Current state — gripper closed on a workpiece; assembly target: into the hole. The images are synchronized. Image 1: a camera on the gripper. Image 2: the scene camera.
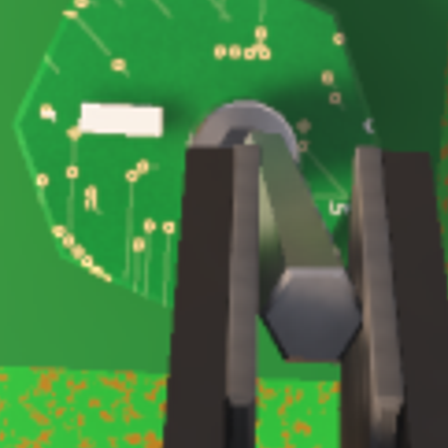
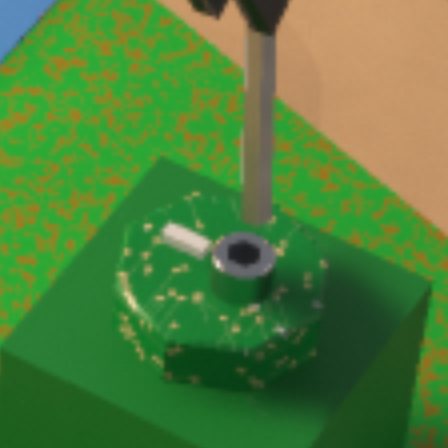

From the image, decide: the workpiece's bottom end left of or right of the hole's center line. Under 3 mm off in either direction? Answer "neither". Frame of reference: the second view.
neither

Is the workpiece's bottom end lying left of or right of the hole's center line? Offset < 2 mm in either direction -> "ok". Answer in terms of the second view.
ok

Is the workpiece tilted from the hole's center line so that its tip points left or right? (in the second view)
right

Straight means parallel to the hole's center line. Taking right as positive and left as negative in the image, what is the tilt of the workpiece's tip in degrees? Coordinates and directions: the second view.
4°
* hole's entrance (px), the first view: [244, 155]
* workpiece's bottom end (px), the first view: [264, 157]
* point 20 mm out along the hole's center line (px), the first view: [260, 172]
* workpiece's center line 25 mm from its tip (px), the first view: [273, 187]
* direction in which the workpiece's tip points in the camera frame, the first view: [-0.01, -0.14, 0.99]
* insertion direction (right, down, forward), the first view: [-0.07, -0.12, 0.99]
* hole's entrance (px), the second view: [244, 253]
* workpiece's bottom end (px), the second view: [256, 216]
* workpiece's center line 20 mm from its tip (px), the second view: [258, 143]
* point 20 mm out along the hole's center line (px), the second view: [252, 183]
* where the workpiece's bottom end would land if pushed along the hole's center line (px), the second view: [251, 253]
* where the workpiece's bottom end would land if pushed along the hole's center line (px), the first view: [255, 149]

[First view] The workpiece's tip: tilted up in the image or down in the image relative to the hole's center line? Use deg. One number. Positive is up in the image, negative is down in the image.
+1
